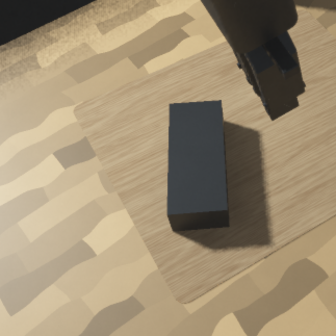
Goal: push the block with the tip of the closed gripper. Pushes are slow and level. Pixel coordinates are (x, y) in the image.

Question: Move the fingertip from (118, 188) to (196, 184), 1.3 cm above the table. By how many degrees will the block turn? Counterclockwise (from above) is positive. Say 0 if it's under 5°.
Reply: 27
